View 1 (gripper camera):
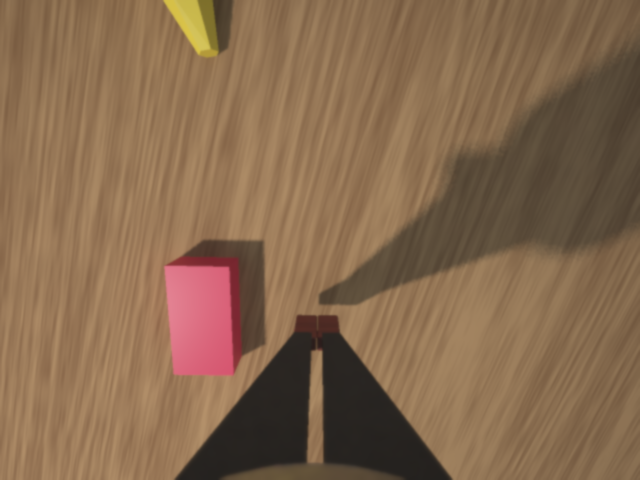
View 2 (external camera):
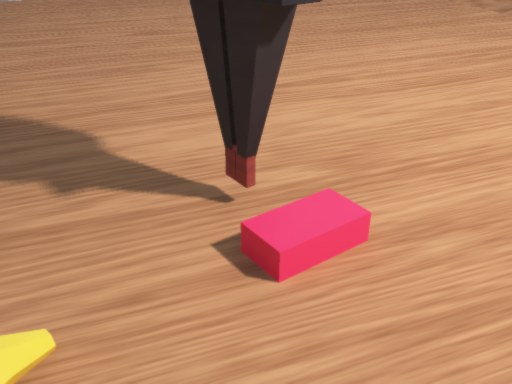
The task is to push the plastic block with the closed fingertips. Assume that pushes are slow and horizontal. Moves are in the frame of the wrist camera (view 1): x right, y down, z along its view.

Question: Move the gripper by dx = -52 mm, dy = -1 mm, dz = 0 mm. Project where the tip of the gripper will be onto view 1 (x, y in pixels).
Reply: [219, 319]

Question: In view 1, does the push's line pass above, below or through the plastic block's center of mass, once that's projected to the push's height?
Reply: Through it

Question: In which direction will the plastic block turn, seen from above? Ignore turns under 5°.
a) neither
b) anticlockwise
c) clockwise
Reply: a

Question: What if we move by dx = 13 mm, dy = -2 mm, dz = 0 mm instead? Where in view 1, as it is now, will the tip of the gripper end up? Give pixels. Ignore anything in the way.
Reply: [341, 317]
